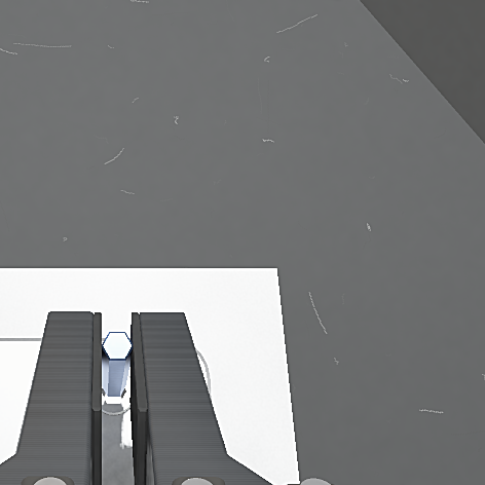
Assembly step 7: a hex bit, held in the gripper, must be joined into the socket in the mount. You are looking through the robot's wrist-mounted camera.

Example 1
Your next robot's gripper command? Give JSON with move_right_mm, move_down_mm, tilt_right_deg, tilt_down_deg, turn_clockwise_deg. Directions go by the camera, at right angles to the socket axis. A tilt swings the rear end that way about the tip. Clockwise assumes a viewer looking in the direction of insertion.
{"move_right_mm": 0.1, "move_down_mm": 0.0, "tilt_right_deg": 0, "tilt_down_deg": 0, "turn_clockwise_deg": 0}
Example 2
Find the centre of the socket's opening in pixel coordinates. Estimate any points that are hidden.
(113, 391)
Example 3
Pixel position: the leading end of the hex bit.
(113, 385)
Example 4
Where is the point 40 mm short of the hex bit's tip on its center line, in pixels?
(116, 352)
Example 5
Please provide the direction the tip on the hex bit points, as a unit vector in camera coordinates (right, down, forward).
[0.01, 0.43, 0.90]
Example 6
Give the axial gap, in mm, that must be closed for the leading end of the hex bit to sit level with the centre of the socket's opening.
Can't tell exactly when looking along the axis: roughly 0 to 13 mm. A look from the side would settle it.
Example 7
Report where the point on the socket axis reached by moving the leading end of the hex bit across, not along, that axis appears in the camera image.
(114, 385)
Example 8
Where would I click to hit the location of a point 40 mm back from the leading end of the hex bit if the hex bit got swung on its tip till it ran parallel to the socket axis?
(117, 353)
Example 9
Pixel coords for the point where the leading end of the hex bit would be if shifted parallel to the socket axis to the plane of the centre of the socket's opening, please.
(113, 391)
